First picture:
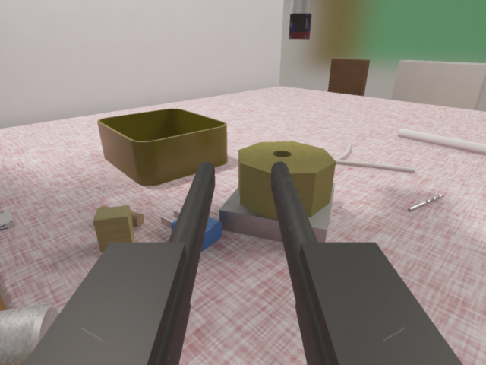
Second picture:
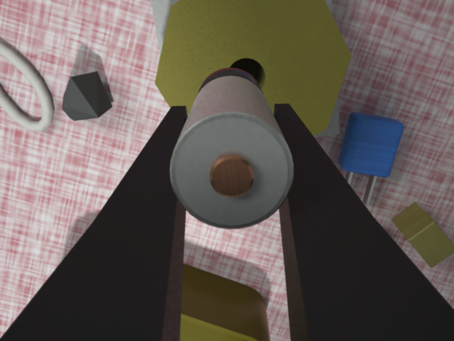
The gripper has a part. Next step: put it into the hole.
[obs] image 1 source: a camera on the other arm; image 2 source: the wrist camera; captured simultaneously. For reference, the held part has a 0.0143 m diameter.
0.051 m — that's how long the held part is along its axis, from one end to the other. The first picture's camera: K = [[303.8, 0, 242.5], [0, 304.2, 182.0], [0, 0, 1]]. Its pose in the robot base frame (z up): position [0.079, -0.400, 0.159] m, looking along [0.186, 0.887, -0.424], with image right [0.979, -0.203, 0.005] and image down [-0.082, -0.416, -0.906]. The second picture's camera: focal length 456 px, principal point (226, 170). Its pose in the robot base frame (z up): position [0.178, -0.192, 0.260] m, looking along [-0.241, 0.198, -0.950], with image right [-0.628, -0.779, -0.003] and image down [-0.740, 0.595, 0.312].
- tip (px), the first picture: (299, 39)
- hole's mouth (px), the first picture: (282, 153)
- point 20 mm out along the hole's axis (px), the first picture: (283, 129)
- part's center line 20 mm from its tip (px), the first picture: (301, 5)
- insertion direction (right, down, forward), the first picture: [0.00, 0.91, 0.42]
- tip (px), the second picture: (230, 100)
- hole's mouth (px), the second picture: (246, 77)
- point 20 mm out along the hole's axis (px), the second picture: (248, 84)
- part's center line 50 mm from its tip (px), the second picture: (231, 174)
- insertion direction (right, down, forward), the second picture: [0.00, -0.31, 0.95]
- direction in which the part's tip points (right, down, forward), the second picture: [0.00, -0.31, 0.95]
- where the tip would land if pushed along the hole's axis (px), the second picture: (229, 65)
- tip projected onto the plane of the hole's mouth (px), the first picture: (290, 152)
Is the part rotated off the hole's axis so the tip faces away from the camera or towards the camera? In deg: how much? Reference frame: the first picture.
0 deg
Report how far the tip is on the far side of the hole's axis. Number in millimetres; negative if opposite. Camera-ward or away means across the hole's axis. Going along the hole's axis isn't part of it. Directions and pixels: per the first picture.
5
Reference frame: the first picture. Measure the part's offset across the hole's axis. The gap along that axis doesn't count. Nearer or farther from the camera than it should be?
farther
